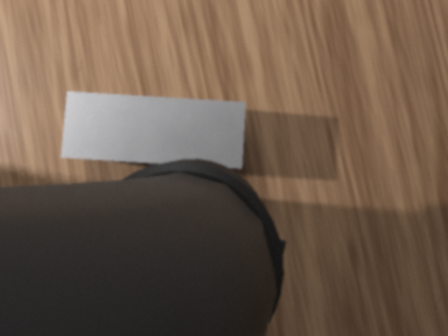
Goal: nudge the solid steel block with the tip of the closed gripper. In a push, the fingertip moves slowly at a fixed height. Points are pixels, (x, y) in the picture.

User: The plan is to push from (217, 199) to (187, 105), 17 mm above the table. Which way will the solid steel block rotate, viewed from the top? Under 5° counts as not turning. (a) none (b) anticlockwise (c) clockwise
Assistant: b

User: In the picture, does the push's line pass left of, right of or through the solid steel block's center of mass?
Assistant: Right of it

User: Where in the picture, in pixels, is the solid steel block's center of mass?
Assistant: (160, 131)

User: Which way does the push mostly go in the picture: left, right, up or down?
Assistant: up
